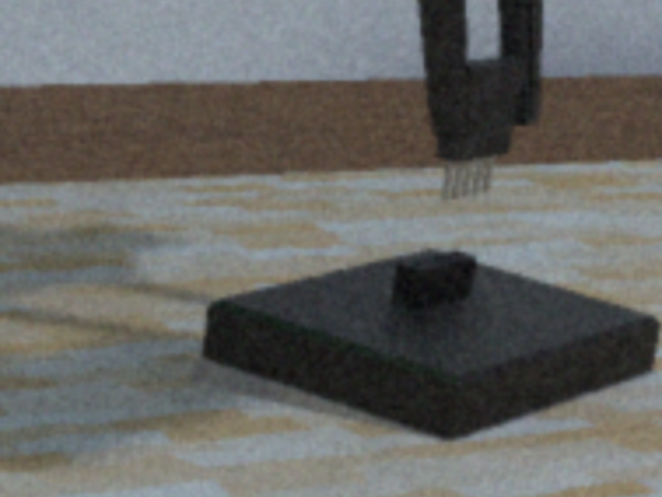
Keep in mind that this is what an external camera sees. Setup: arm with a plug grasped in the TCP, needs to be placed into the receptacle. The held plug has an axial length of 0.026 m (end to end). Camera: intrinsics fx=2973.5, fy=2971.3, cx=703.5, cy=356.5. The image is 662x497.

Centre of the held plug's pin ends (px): (464, 196)
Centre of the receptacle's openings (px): (437, 259)
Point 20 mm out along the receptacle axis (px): (453, 155)
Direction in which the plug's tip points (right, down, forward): [-0.20, 0.94, 0.28]
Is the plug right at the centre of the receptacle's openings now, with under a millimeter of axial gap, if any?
No
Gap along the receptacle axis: 1.12 cm
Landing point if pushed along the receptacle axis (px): (455, 253)
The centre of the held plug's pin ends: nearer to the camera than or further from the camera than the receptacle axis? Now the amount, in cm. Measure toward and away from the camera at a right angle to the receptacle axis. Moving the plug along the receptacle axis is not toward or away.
Hard to tell from this view: somewhere between 0.20 cm nearer and 1.00 cm further. I'd look again from closer, or from another side.
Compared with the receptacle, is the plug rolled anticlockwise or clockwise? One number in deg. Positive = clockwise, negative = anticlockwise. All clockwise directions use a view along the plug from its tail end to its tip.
1
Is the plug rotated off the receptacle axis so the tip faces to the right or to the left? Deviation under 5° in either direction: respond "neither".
neither
